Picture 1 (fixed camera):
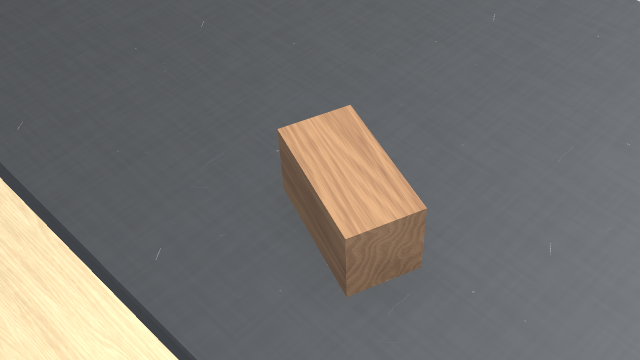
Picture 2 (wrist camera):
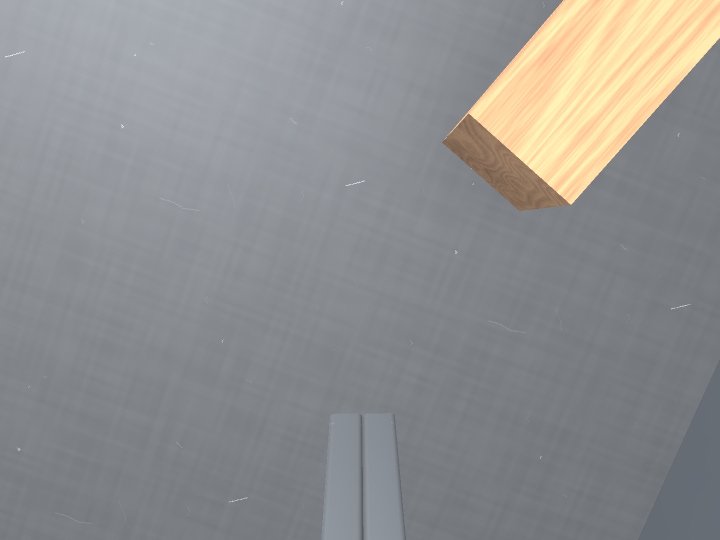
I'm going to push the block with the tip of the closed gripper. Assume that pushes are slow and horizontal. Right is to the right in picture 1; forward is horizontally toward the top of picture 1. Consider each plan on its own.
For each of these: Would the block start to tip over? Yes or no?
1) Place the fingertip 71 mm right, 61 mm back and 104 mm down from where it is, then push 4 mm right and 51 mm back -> No
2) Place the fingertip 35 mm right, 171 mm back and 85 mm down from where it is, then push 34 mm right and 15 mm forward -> No
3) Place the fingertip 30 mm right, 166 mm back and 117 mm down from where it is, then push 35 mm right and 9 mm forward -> No
